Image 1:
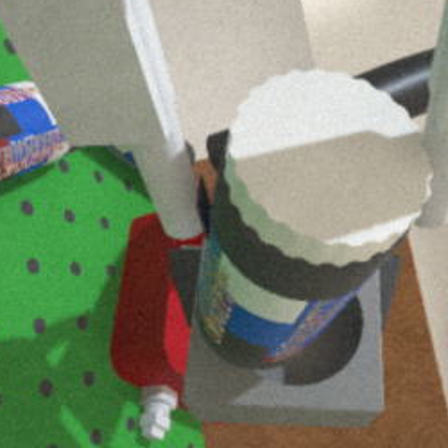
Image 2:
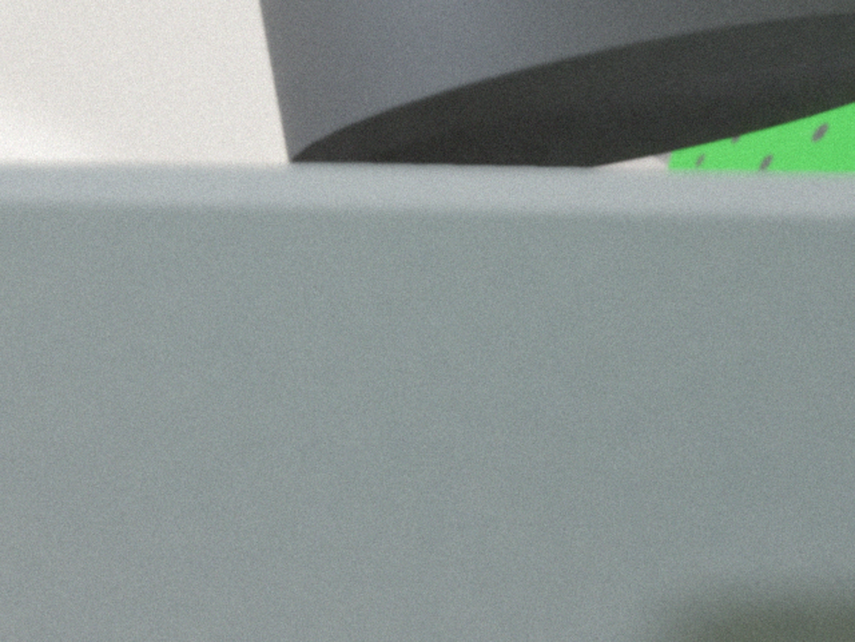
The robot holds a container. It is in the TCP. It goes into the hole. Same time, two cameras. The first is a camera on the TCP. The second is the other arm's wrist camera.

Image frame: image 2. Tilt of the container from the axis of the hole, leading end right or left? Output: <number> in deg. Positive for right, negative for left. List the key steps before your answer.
Leading end at [582, 149]
10 mm back along its center line: [568, 44]
If it were straight, that would be at [588, 41]
The difference has a component of 19.1 px left
At about 10.55 px/mm, that's 19.1 / 10.55 = 1.8 mm
Its tail end leans asin(1.8 / 10) = 10° that way, so its leading end points right
Final answer: 10

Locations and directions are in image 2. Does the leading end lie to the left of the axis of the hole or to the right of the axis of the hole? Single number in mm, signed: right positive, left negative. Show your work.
Leading end at [582, 149], hole at [393, 214]
Gap along the axis ≈ 6.6 mm
Pushed straight in, it lands at [578, 217]
Its miss has a component of 185.4 px right
Scale that way ≈ 9.95 px/mm
Offset = 185.4 / 9.95 = 18.6 mm
Final answer: 18.6

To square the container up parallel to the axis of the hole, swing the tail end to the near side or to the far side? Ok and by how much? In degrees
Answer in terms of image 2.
Near side, 1°
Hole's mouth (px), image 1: [297, 318]
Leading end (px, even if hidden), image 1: [257, 309]
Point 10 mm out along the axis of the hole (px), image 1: [297, 310]
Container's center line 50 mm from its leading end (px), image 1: [277, 268]
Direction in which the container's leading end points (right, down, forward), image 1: [-0.23, 0.44, 0.87]
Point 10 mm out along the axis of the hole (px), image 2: [394, 112]
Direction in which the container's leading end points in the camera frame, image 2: [0.16, 0.98, 0.11]
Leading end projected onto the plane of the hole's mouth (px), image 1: [258, 314]

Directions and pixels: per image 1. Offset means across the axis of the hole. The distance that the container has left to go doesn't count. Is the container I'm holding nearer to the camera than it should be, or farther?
It's farther than it should be.

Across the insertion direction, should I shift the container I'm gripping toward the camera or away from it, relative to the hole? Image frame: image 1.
I should shift it toward the camera.
